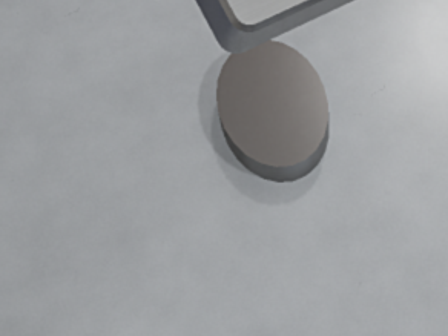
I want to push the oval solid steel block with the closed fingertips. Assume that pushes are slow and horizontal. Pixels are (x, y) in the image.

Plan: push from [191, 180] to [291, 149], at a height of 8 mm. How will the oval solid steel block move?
It slides, and turns counterclockwise by about 35° (seen from above).
